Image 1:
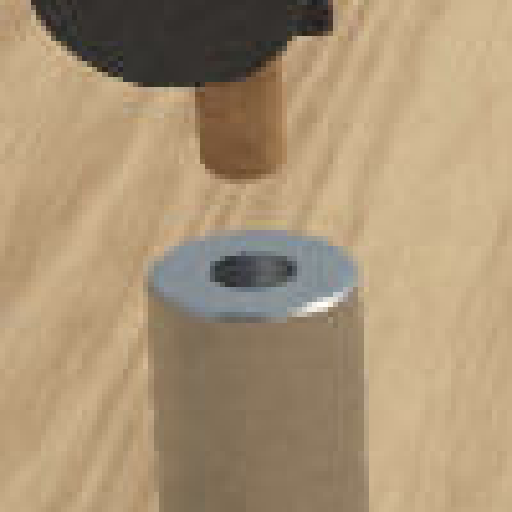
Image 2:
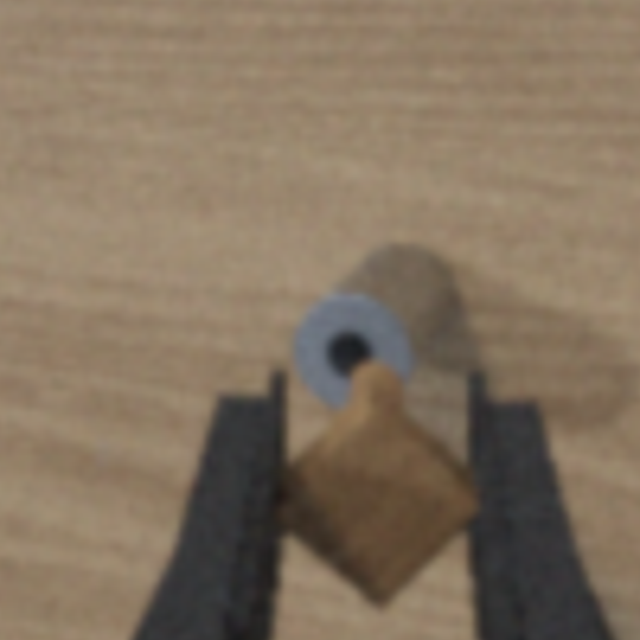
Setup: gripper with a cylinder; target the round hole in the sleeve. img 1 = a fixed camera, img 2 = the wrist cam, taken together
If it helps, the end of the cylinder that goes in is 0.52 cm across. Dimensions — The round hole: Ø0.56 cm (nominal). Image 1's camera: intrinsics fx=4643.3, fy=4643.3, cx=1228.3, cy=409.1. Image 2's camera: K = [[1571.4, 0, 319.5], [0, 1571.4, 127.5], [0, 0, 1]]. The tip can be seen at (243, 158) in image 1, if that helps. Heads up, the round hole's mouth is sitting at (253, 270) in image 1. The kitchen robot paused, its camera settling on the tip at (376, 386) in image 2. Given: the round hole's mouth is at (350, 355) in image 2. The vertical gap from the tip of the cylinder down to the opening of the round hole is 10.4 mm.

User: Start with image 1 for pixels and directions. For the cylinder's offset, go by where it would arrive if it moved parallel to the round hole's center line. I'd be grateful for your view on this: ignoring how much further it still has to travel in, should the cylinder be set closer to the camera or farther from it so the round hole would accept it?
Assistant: farther

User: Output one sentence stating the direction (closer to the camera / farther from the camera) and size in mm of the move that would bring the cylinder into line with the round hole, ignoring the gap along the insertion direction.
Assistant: Move it 6 mm farther from the camera.

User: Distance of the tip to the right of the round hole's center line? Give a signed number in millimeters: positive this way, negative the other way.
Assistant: 0

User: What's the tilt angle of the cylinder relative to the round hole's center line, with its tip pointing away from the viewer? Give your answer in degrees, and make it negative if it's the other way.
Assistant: 15

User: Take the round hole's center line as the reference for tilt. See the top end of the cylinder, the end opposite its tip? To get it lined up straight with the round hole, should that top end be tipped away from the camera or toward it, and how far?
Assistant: Away from the camera, 15 degrees.
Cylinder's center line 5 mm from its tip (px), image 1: (238, 94)
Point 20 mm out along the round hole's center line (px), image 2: (290, 418)
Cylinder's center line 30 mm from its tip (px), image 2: (375, 505)
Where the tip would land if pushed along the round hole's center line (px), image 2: (403, 354)
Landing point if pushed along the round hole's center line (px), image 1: (250, 310)
